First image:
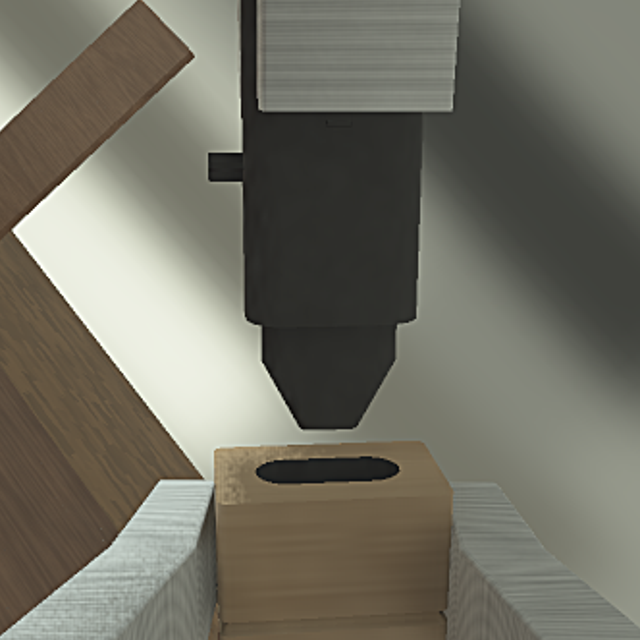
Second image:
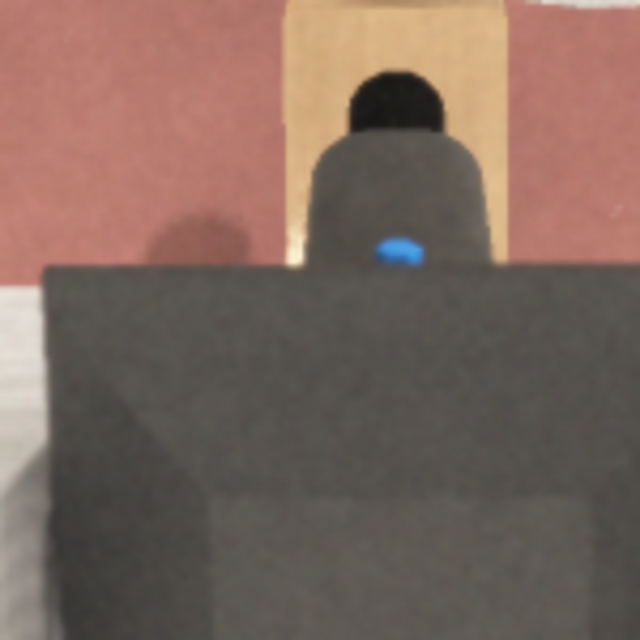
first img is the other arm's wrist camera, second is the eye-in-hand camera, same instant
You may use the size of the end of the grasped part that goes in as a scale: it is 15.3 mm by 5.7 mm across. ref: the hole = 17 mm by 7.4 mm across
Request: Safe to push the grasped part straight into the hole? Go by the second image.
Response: Yes. It's lined up and straight, so push it straight in.

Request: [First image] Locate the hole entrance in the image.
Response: [327, 470]

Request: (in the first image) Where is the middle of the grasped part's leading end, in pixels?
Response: [328, 426]

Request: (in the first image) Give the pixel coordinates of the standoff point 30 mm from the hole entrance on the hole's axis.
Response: [330, 213]

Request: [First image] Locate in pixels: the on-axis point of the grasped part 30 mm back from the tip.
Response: [330, 162]

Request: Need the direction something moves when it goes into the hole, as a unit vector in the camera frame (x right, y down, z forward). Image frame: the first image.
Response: [0.00, 0.96, 0.27]

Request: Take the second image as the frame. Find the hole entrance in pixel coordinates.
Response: [396, 177]

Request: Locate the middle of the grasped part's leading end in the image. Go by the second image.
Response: [396, 201]

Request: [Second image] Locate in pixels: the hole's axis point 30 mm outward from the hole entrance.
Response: [398, 327]

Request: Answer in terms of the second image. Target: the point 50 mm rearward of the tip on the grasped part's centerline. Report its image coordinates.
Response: [400, 517]

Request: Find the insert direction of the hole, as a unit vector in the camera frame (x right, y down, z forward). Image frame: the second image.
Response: [0.00, -0.23, 0.97]

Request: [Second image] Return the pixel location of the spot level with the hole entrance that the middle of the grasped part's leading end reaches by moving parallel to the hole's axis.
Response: [396, 177]

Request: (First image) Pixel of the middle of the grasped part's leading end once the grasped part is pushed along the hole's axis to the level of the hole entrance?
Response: [327, 470]
